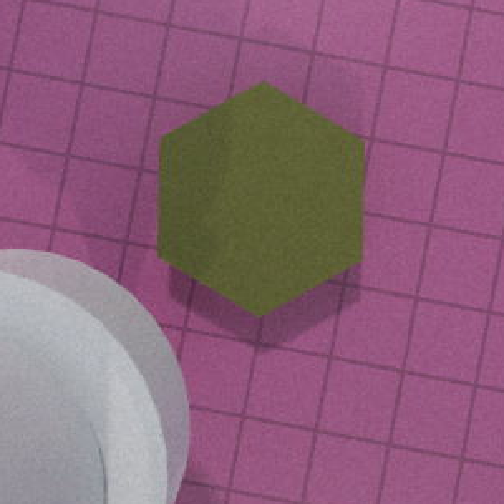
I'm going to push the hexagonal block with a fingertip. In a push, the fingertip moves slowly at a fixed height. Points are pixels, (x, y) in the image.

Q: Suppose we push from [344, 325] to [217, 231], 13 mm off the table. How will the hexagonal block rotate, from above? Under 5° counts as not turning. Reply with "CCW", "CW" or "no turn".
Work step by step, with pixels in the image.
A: In the image, it goes mostly left.
The center of mass is at [263, 196].
The push's line passes below the center of mass.
Pushing left, below the center of mass, turns it clockwise.
Answer: CW
